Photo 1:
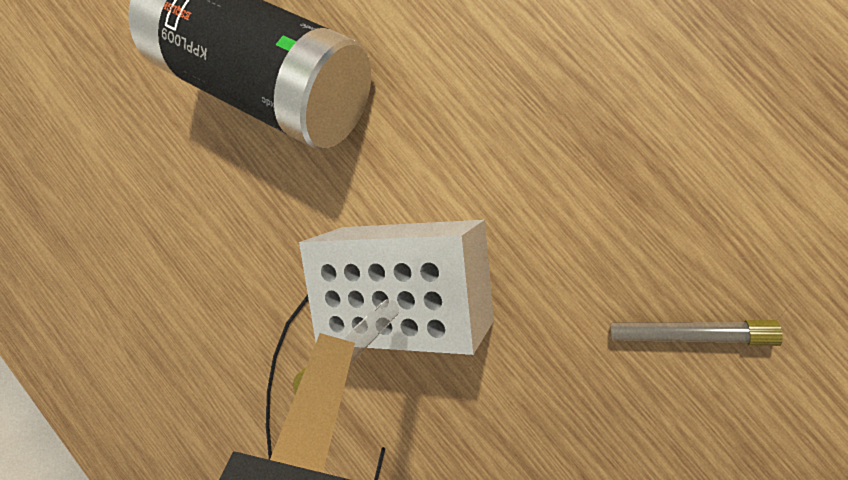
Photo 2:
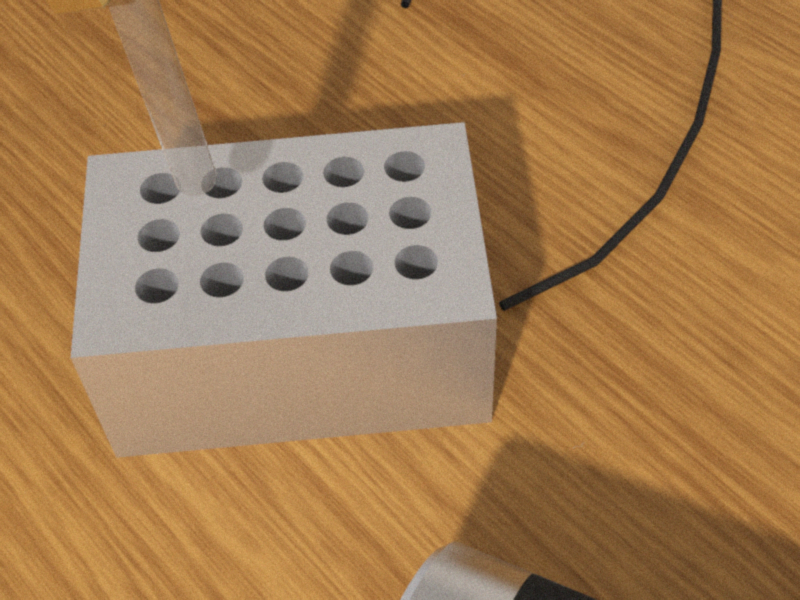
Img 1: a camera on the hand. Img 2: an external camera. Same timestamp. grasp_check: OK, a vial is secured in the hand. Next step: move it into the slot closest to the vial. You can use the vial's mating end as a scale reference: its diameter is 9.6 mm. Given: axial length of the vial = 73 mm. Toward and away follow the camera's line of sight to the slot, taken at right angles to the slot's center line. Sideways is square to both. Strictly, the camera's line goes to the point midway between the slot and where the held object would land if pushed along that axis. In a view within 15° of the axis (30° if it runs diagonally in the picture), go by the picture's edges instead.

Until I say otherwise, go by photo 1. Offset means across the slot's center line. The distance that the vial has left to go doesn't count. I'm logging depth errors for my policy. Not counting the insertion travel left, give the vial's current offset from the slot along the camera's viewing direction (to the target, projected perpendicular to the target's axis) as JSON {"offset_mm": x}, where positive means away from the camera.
{"offset_mm": -4}
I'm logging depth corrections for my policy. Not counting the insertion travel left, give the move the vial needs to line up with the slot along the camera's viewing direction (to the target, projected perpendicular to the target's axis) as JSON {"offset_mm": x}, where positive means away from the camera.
{"offset_mm": 4}
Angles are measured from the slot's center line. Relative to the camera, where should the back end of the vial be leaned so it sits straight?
Away from the camera
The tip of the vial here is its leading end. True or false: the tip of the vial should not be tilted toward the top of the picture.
True
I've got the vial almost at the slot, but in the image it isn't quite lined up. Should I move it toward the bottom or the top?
bottom
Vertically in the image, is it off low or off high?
High
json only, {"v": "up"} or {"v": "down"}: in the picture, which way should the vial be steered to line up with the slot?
{"v": "down"}
